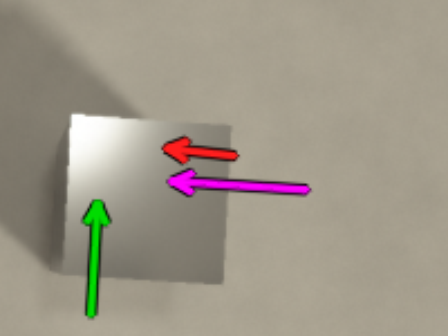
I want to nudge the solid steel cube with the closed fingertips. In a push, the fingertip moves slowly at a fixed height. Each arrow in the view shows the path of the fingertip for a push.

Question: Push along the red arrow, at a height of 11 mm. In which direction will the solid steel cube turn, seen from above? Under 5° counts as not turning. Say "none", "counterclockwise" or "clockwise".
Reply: counterclockwise
